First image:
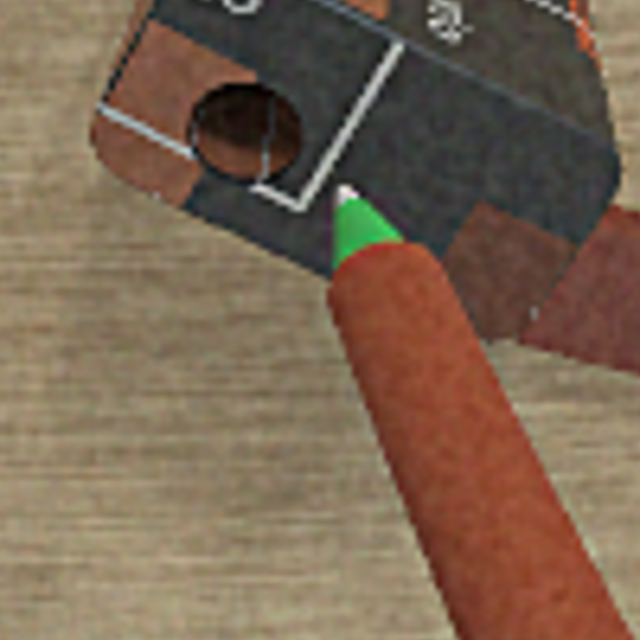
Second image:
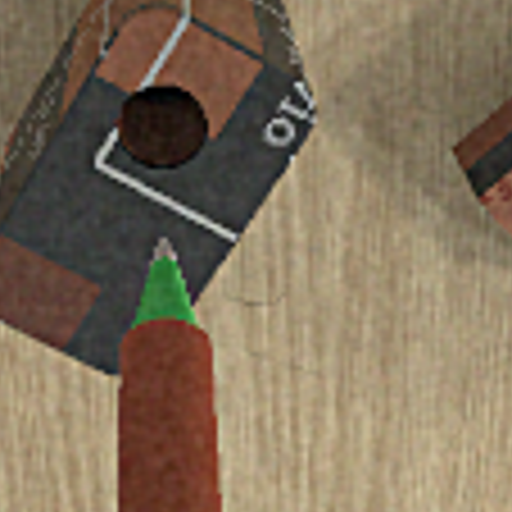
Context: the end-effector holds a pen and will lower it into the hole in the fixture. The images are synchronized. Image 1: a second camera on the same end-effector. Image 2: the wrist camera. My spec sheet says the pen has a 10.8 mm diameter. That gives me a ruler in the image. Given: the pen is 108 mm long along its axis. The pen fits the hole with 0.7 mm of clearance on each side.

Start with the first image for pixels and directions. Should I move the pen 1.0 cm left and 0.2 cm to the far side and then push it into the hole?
Not yet. Swing the pen's rear end 13° left and 3° to the far side, pivoting on its leading end. Then make that move, and slide it straight in.

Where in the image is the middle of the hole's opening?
(245,134)

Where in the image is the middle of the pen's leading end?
(342,189)

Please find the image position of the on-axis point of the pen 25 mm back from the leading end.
(401,325)

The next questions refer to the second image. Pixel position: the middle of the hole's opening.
(161,127)

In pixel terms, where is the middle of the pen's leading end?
(163,241)

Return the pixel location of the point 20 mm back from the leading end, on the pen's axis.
(166,354)

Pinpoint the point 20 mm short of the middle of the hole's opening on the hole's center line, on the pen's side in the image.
(162,191)

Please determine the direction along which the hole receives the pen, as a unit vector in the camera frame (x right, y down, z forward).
[-0.01, -0.37, 0.93]

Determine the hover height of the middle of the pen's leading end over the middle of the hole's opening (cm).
1.2 cm

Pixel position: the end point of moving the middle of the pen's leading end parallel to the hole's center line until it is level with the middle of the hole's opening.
(163,200)

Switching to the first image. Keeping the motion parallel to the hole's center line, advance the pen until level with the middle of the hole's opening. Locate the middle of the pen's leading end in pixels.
(347,131)

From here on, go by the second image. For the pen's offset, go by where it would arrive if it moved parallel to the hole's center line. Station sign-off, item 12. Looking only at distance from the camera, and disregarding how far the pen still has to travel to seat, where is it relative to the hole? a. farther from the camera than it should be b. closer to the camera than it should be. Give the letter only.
a

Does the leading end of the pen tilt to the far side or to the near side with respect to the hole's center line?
Near side

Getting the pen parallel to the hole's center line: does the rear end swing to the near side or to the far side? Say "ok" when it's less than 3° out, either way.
Near side
